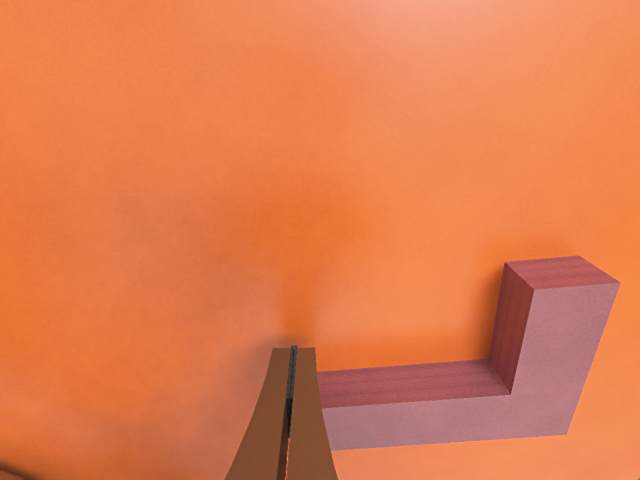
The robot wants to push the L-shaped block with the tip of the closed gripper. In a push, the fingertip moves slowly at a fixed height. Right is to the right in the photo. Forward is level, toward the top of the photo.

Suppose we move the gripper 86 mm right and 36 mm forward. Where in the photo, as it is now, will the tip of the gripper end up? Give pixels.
(576, 274)

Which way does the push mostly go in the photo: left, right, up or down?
right

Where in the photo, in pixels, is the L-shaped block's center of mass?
(462, 381)

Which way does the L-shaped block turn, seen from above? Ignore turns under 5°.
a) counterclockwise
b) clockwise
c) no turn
b

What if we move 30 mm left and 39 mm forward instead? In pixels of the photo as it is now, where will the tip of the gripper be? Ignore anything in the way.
(189, 266)
